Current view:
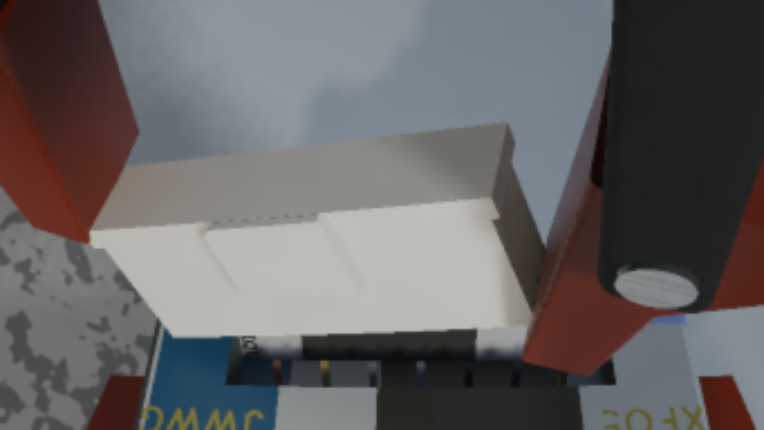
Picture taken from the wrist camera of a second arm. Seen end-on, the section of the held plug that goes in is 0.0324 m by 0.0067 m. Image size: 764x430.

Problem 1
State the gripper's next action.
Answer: Swing the held plug's rear end 19 degrees to the right, pivoting on its leading end. Turn it 12 degrees anticlockwise, as seen from its rear end. Shift the held plug 5.6 mm to the right. Then guide it straight in.

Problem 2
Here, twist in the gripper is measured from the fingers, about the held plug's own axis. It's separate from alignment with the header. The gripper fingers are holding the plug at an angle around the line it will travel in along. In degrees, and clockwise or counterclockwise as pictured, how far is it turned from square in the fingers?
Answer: 2 degrees, counterclockwise

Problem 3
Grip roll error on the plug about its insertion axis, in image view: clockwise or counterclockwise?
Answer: counterclockwise

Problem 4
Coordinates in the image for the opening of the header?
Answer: (420, 354)

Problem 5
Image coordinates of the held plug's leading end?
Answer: (351, 303)

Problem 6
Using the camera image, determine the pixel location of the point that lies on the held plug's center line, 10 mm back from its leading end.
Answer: (301, 220)

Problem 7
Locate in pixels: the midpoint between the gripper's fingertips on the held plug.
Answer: (318, 240)

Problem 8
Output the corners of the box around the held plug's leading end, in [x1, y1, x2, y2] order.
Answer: [175, 258, 549, 339]

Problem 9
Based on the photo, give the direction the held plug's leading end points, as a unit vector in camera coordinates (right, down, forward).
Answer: [0.33, 0.74, 0.58]

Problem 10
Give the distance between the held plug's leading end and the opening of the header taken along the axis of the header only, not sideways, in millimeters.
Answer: 6.9

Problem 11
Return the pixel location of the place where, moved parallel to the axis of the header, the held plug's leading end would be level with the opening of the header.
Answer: (355, 355)
